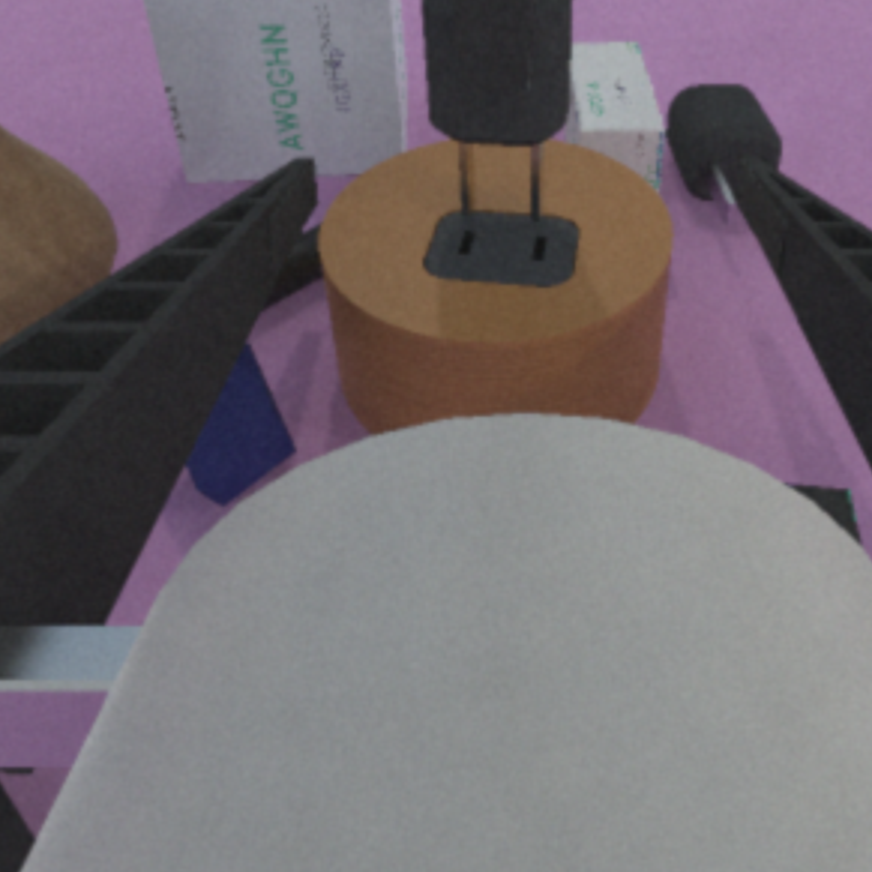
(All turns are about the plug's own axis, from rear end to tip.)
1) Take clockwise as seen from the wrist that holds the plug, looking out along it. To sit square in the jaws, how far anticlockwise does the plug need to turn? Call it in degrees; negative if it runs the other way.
0

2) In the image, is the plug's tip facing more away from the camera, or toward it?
Away

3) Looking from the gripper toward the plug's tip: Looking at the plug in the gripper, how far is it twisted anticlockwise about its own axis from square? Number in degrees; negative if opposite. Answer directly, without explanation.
0
